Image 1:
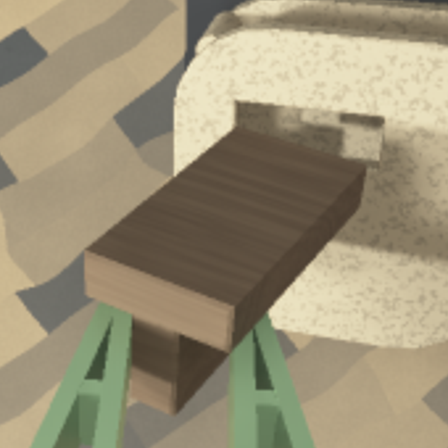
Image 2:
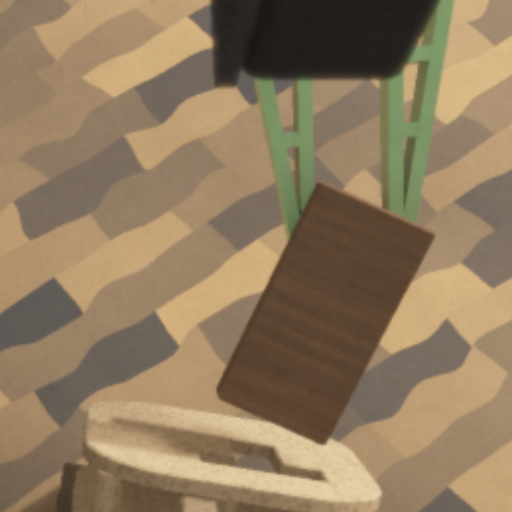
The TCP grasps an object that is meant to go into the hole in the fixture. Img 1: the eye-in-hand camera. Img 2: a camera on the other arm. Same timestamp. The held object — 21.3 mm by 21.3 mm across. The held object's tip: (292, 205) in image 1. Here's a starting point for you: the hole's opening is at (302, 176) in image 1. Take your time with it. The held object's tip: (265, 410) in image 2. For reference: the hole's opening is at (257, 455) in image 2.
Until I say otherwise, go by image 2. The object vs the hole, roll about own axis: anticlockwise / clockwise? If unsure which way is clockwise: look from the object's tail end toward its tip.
clockwise
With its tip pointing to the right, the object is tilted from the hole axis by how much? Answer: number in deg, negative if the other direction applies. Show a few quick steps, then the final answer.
Tip at (265, 410)
30 mm back along its center line: (340, 262)
If it were straight, that would be at (299, 250)
The difference has a component of 42.7 px to the right
At about 5.64 px/mm, that's 42.7 / 5.64 = 7.6 mm
Its tail end leans asin(7.6 / 30) = 15° that way, so its tip points to the left
Final answer: -15
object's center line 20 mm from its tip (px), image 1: (231, 267)
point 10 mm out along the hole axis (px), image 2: (267, 404)
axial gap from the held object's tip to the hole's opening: 8.7 mm
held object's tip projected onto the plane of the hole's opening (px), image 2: (256, 454)
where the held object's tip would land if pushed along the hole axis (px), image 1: (303, 178)
